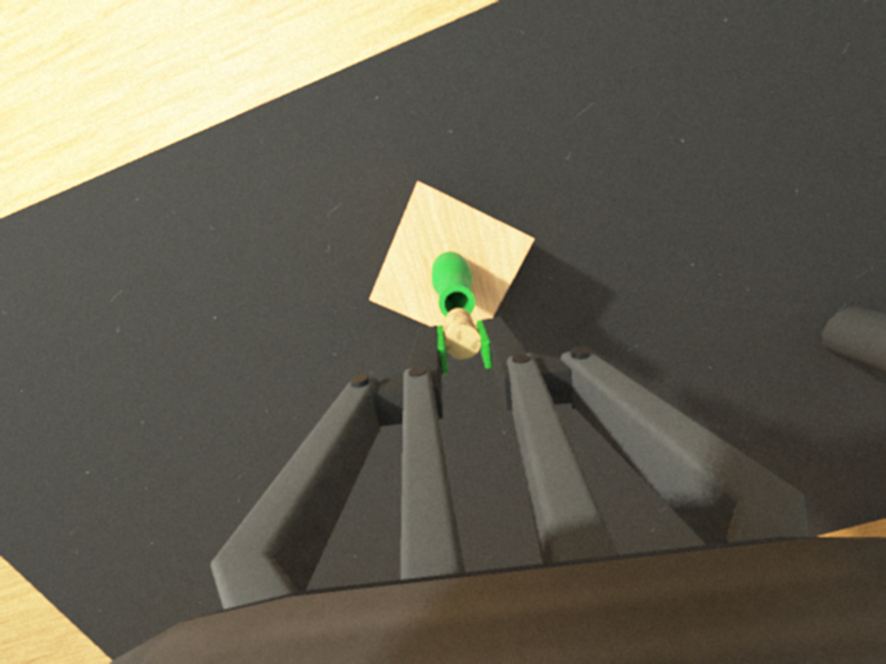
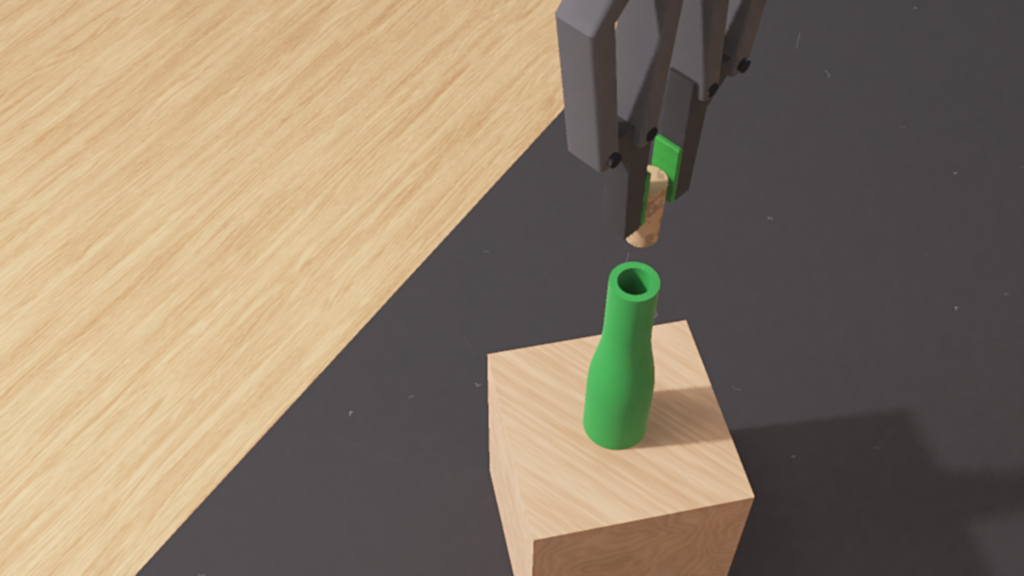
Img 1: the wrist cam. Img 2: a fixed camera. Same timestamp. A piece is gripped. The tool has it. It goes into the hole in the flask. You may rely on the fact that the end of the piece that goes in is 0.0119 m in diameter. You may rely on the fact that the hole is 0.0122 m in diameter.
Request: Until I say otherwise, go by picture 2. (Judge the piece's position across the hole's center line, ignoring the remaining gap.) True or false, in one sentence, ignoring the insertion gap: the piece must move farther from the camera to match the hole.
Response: True, it must move farther from the camera.
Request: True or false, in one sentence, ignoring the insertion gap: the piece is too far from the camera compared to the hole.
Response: False, it is not too far from the camera.
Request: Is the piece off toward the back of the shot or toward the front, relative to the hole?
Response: Toward the front
